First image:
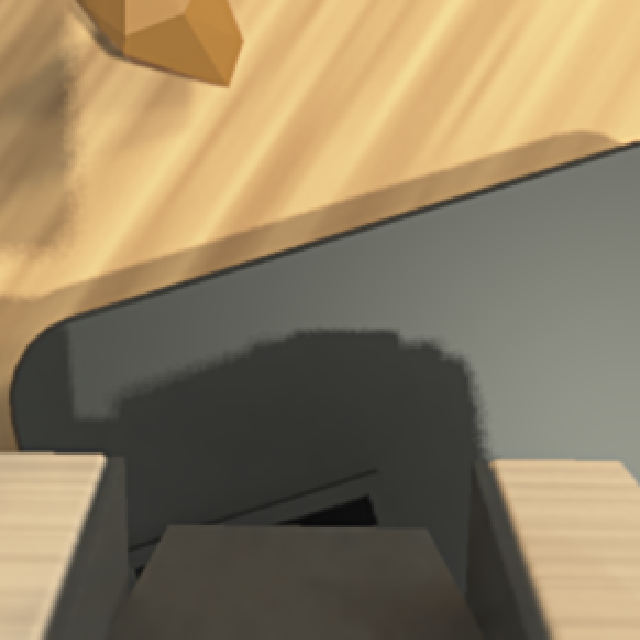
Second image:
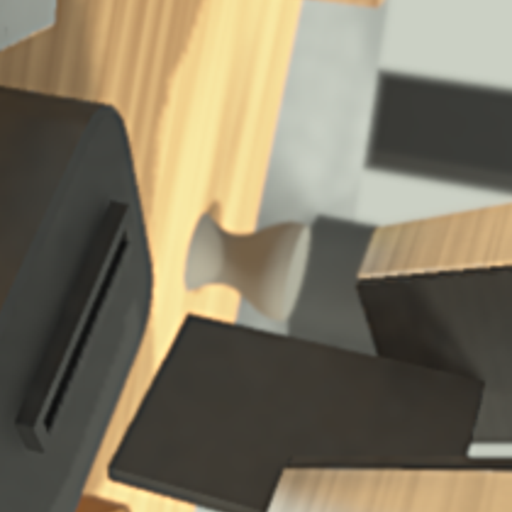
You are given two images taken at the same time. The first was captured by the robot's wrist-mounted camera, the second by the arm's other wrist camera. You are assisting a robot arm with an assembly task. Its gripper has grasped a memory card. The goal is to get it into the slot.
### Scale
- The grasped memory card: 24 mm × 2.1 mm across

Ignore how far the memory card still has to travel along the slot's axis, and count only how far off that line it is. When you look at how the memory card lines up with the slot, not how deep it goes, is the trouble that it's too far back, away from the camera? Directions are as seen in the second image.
No
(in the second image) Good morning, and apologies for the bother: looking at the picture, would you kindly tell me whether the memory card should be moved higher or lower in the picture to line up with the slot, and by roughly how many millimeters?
Higher, by 5.1 mm
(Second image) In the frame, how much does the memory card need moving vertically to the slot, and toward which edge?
5.1 mm, toward the top edge
